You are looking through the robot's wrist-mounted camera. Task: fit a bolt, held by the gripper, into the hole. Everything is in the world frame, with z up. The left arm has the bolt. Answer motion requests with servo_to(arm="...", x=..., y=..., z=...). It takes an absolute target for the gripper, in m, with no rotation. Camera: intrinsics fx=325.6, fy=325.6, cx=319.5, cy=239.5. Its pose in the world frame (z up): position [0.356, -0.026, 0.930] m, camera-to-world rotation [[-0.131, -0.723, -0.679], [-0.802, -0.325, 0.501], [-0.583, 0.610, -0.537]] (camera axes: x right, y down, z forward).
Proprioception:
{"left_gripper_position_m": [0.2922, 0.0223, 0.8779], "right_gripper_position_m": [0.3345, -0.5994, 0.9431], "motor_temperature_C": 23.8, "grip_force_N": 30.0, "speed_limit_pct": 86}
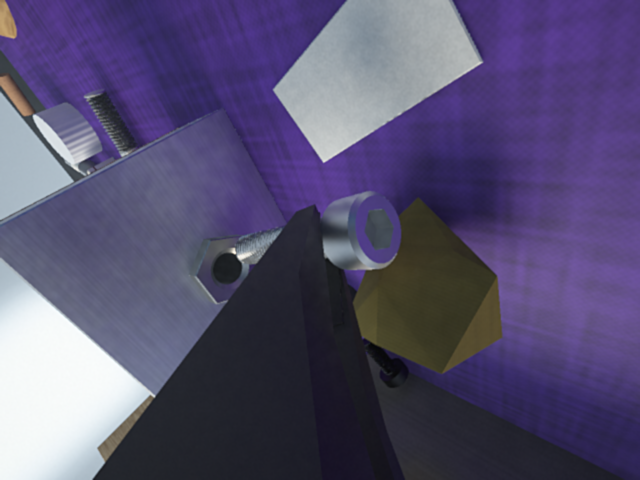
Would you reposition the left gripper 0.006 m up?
servo_to(arm="left", x=0.2922, y=0.0223, z=0.8839)

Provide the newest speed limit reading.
86%
